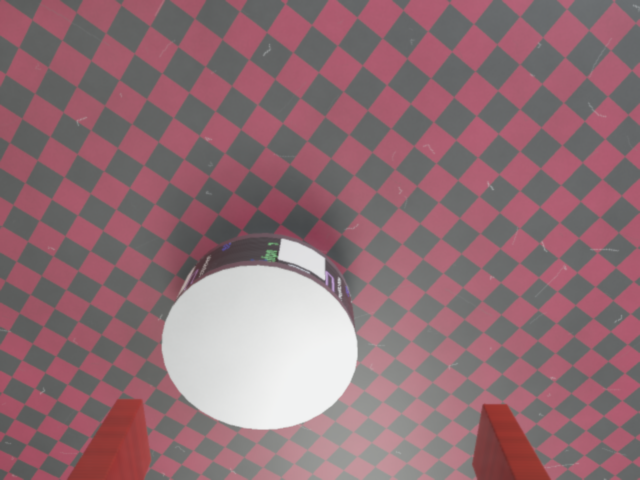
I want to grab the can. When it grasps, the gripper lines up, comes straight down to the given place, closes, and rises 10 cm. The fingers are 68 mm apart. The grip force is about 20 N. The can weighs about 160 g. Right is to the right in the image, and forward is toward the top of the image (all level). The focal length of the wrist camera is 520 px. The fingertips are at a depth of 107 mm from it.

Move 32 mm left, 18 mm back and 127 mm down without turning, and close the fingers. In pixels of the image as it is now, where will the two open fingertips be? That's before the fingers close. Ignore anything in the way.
(167, 254) and (320, 256)

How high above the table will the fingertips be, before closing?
15 mm

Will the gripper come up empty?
Yes.
